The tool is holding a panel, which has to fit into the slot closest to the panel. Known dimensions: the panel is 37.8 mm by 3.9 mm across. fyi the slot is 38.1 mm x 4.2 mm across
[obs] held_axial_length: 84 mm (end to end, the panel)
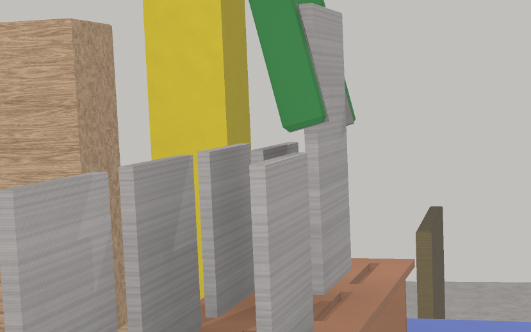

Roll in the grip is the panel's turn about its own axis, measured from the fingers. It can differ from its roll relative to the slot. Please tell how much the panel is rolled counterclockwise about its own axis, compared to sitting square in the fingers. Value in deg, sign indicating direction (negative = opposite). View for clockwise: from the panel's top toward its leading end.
-2
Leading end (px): [332, 281]
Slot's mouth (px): [333, 305]
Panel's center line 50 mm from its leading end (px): [326, 120]
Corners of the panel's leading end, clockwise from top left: [311, 295], [340, 269], [351, 269], [324, 295]
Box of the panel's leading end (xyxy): [311, 269, 351, 295]
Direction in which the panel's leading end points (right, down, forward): [0.04, 0.99, 0.11]
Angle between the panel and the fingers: 14 degrees
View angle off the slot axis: 76 degrees
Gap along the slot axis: 7.6 mm
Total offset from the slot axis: 0.1 mm
